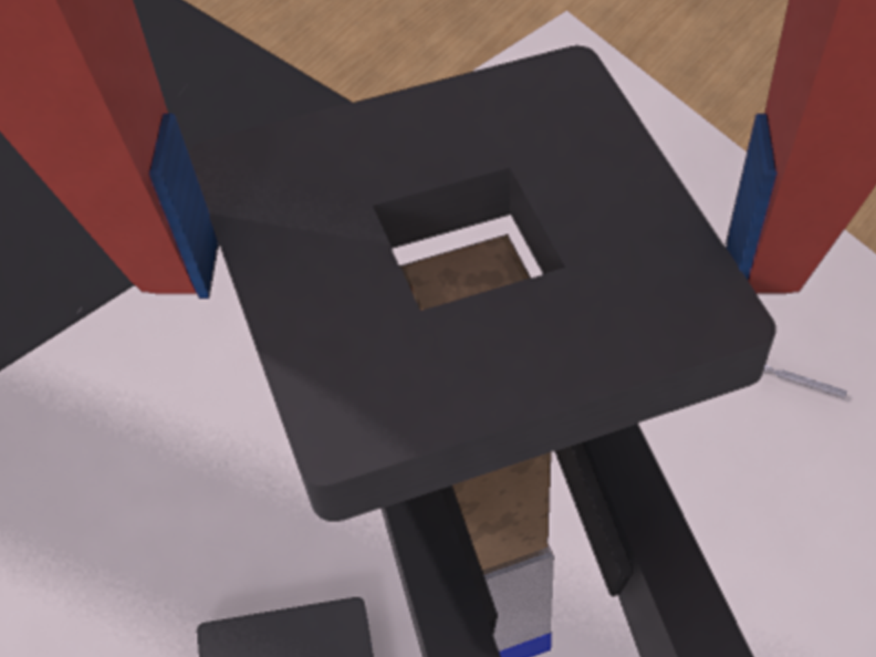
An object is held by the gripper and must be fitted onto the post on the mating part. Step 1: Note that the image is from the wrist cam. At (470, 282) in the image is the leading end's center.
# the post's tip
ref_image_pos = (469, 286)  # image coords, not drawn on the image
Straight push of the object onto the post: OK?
Yes. It's lined up and straight, so push it straight on.
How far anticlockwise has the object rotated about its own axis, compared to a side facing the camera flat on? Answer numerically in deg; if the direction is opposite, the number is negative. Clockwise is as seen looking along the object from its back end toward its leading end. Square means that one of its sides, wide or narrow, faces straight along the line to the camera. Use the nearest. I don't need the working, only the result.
18
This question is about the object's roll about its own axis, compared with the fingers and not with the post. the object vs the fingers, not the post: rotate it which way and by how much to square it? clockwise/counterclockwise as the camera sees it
clockwise, 22°
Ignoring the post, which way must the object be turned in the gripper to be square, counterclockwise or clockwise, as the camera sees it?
It must be turned clockwise in the gripper.
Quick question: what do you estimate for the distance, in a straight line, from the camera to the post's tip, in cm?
12.2 cm
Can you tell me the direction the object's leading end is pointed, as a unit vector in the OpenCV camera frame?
[0.00, 0.47, 0.88]
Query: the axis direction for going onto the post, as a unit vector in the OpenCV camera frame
[0.00, 0.47, 0.89]
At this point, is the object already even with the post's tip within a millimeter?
Yes
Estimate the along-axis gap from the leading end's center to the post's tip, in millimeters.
0.6 mm
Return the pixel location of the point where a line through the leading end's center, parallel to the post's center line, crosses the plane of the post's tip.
(470, 285)
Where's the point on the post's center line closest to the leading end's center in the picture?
(469, 282)
